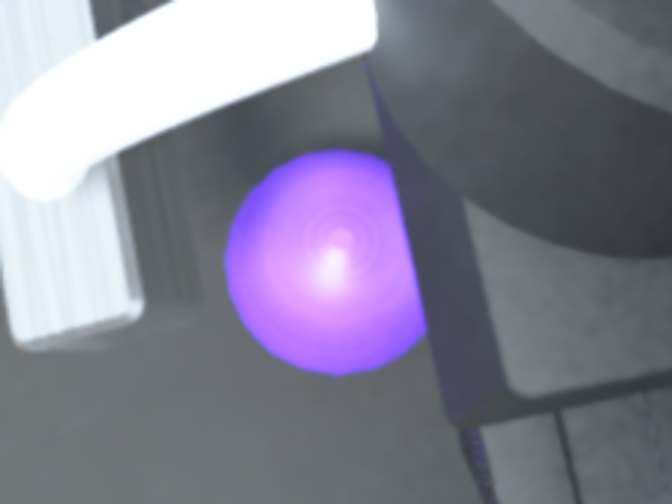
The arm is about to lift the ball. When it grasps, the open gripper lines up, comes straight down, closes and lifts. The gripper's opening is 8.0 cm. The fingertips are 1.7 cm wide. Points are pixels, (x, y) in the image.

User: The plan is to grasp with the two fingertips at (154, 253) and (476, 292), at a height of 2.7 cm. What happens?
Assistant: It's held firmly, and lifts cleanly.
